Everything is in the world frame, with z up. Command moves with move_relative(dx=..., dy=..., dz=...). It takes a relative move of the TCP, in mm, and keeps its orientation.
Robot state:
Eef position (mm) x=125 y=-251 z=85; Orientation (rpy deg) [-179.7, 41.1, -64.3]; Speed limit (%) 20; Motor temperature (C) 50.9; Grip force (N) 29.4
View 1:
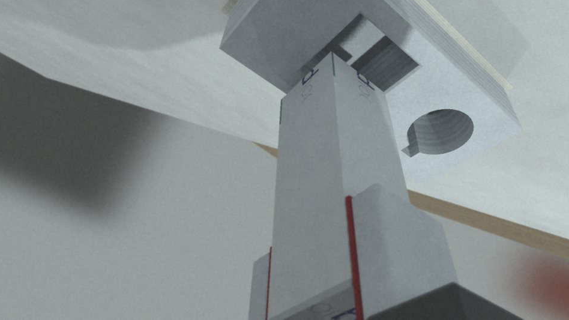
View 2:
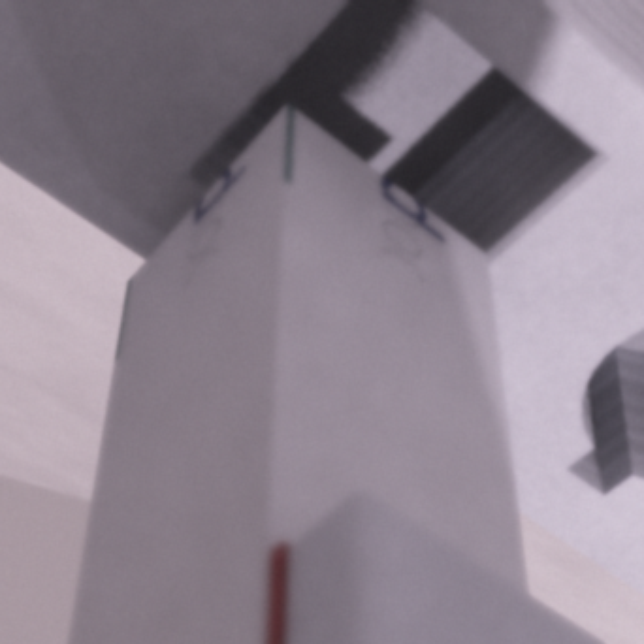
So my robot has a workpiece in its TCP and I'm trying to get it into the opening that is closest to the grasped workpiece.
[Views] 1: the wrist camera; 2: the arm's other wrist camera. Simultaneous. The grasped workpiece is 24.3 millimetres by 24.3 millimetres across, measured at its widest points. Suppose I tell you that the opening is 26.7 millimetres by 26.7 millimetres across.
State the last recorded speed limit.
20%
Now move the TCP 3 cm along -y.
move_relative(dx=0, dy=-30, dz=0)
